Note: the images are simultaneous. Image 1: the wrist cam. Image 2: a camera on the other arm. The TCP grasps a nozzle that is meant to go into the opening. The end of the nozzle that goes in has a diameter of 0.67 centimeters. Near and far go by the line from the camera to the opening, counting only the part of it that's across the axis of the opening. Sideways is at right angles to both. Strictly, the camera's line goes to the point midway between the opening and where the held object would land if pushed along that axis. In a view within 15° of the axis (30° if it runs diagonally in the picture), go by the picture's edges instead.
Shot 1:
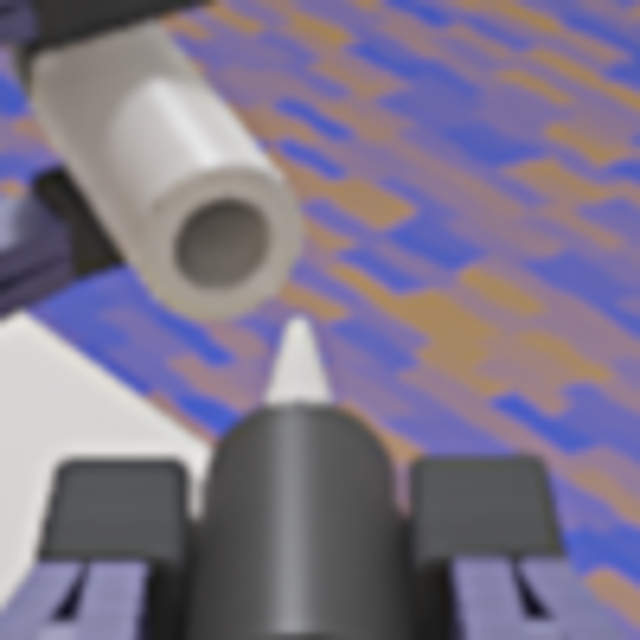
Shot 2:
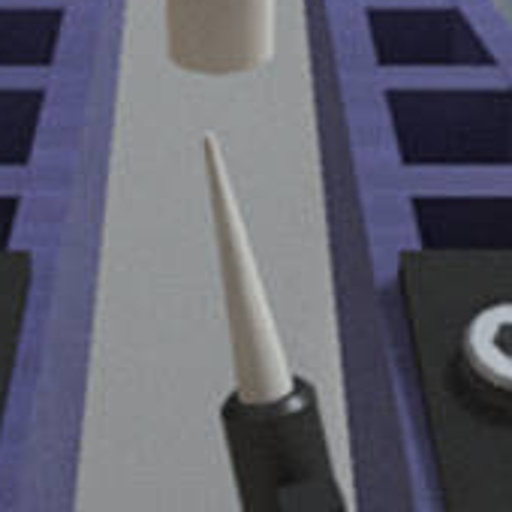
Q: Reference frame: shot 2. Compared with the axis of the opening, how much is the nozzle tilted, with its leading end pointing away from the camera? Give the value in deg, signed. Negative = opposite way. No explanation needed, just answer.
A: +18
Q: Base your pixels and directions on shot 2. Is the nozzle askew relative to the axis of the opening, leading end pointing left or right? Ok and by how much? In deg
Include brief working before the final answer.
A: Leading end at (207, 135)
30 mm back along its center line: (263, 380)
If it were straight, that would be at (212, 350)
The difference has a component of 48.8 px right
At about 8.0 px/mm, that's 48.8 / 8.0 = 6.1 mm
Its tail end leans asin(6.1 / 30) = 12° that way, so its leading end points left
So: left, 12°
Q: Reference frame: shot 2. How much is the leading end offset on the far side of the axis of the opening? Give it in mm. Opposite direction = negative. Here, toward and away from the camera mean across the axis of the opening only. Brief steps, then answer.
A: Shot 2: leading end at (207, 135), opening at (220, 53)
Shot 1: leading end at (298, 329), opening at (222, 244)
Let g be the gap along the axis, d the offset away from shot 2's camera, and s the offset to the right in shot 2
s ≈ -1.7 mm
In shot 2 it looks 9.8 mm out along the axis: 0.91 g - 0.41 d = 9.8
In shot 1 it looks 0.9 mm across the axis (right is positive): 0.9 d + 0.43 s = 0.9
Solving: g = 11.6 mm, d = 1.8 mm
So: +1.8
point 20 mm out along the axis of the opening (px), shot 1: (310, 368)
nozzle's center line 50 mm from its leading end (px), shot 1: (300, 609)
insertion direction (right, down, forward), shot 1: [-0.31, -0.51, 0.80]
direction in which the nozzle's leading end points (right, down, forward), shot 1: [0.01, -0.38, 0.93]
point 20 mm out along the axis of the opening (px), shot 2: (223, 204)
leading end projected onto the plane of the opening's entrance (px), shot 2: (205, 47)
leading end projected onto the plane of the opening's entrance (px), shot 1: (248, 260)
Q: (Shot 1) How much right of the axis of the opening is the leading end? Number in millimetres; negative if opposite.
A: +0.9
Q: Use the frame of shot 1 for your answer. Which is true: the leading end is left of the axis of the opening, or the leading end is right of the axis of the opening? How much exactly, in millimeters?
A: right, 0.9 mm
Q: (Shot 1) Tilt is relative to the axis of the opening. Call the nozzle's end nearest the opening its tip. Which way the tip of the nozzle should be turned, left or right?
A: It should be turned to the left.
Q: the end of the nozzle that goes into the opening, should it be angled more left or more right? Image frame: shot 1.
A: left
